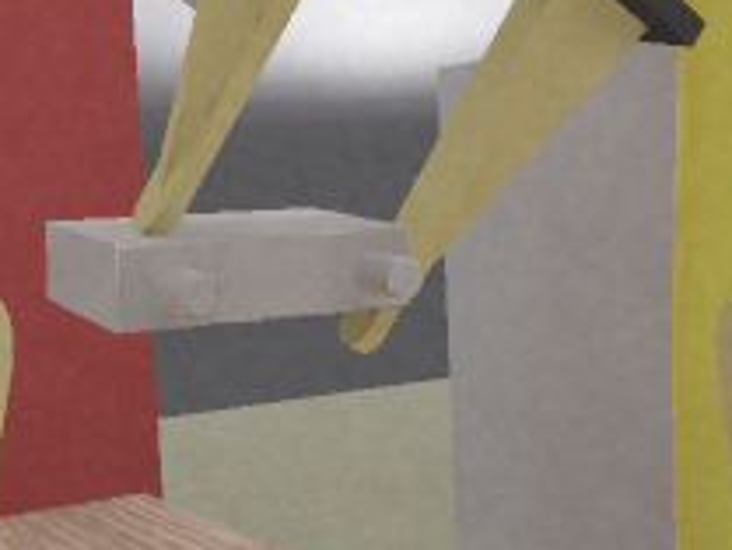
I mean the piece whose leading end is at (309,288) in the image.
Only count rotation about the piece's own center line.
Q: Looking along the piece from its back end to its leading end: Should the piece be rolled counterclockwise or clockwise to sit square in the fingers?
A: counterclockwise

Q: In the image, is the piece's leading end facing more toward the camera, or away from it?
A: toward

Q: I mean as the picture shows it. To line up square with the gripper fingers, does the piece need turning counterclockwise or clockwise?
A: clockwise
